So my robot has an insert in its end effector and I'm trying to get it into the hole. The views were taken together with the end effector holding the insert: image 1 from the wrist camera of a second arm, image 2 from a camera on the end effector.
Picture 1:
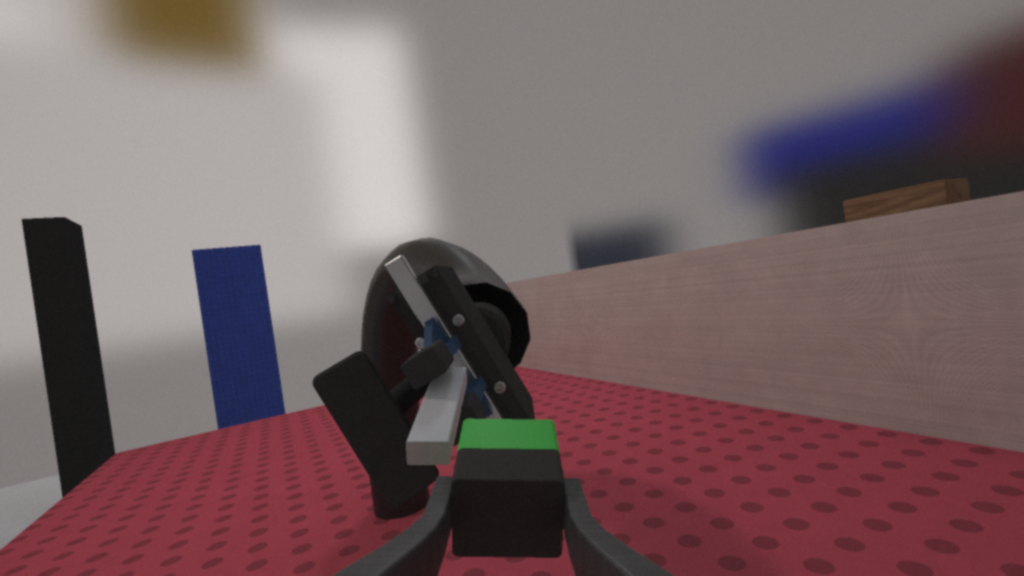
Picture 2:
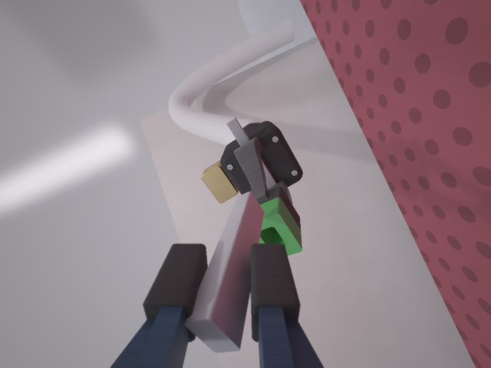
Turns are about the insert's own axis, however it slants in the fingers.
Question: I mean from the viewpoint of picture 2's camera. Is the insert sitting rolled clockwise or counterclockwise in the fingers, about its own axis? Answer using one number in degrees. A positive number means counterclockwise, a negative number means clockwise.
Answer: +32
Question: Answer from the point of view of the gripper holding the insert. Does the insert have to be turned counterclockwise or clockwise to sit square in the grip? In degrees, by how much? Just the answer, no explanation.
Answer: clockwise, 32 deg
